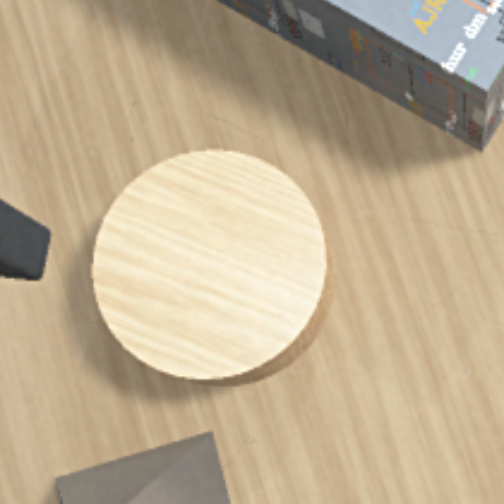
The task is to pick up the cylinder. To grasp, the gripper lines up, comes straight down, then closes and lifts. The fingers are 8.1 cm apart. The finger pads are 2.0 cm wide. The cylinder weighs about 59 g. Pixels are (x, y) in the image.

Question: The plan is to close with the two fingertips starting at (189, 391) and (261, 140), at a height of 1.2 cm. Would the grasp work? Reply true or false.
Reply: true
